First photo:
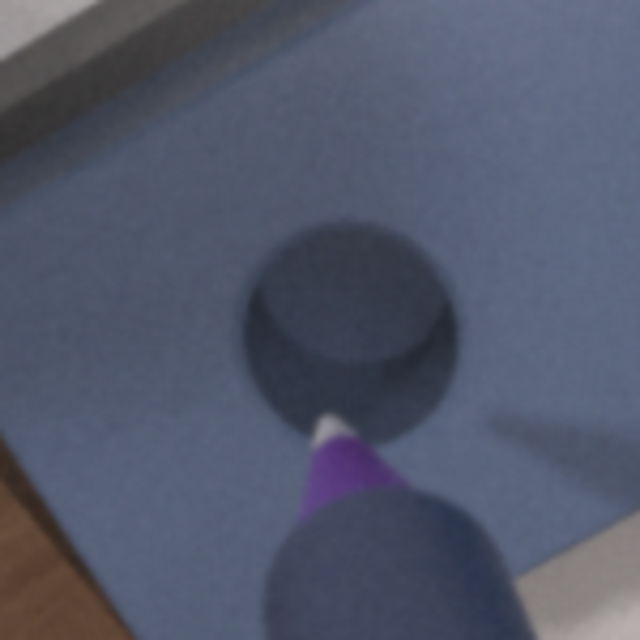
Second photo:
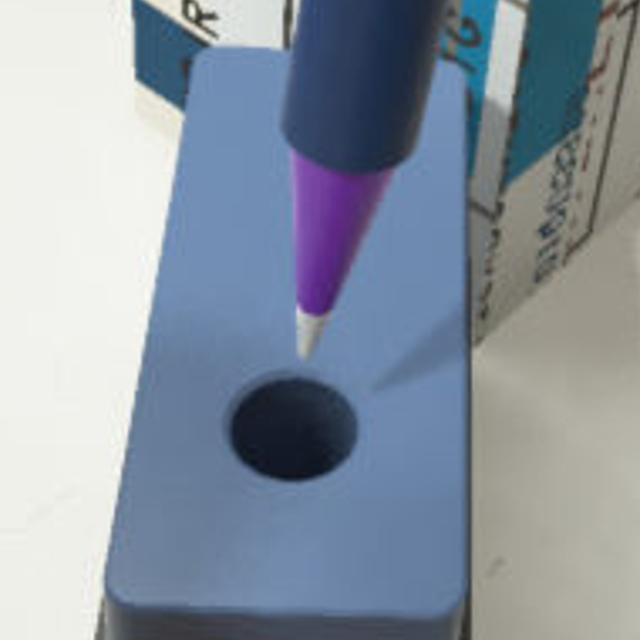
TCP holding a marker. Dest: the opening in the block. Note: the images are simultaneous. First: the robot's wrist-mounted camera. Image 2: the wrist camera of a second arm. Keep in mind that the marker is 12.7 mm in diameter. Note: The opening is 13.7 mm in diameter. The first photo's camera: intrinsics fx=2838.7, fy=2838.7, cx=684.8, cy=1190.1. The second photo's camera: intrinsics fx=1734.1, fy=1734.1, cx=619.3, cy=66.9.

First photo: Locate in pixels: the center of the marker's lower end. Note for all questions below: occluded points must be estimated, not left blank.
[329, 426]
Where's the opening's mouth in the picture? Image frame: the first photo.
[351, 344]
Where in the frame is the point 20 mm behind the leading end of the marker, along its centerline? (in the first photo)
[366, 541]
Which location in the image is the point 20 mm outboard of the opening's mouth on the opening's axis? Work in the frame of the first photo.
[348, 428]
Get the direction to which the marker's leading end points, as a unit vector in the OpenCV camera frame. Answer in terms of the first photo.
[-0.20, -0.53, 0.82]
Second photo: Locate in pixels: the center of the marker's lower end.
[305, 354]
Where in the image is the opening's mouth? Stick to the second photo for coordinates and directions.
[294, 424]
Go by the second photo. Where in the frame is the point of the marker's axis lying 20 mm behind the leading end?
[333, 209]
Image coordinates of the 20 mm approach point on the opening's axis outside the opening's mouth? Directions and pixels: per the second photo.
[301, 301]
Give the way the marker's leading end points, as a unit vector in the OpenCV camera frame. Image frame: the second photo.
[-0.24, 0.79, 0.57]
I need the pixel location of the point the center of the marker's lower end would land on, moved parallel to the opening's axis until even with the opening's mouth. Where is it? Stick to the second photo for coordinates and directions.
[300, 438]
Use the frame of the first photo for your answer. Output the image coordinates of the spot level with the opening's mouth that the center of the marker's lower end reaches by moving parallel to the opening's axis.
[333, 367]
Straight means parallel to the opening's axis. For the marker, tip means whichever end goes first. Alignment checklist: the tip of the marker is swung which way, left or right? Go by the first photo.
left
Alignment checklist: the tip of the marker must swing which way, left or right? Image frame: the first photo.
right
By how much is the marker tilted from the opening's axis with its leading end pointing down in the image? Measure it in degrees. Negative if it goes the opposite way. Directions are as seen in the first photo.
-3
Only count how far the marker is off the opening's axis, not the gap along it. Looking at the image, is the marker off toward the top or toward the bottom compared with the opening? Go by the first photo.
It's off toward the bottom of the image.
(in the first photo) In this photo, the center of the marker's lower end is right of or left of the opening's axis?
Left
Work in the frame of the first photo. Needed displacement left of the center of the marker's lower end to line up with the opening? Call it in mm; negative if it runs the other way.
-1.3
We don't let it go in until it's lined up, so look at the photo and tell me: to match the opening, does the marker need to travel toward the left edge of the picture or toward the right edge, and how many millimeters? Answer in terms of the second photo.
Toward the left edge, 0.7 mm
